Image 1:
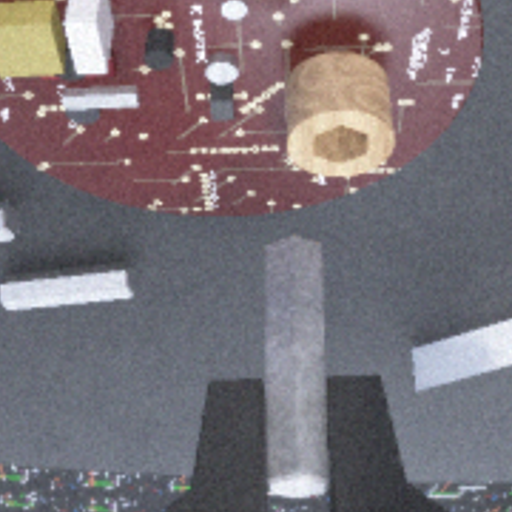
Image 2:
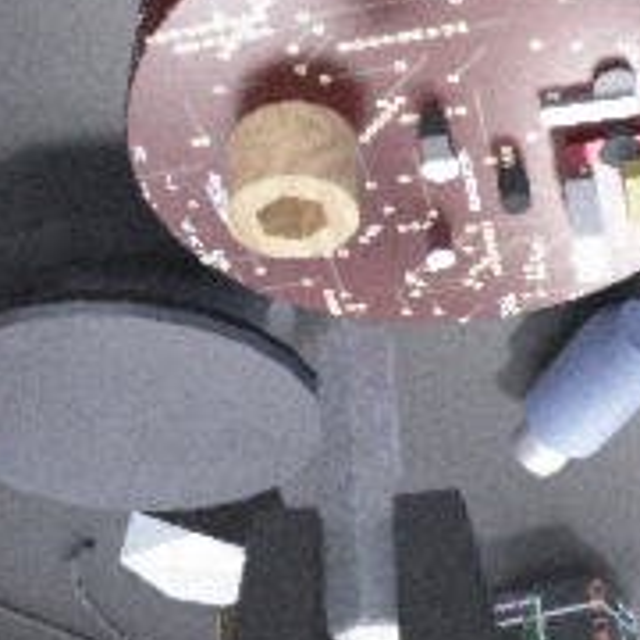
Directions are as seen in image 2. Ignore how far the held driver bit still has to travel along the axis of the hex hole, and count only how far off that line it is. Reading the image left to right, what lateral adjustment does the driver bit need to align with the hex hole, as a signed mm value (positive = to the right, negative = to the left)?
-7 mm

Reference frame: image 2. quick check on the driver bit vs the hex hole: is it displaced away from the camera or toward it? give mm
toward the camera, 2 mm
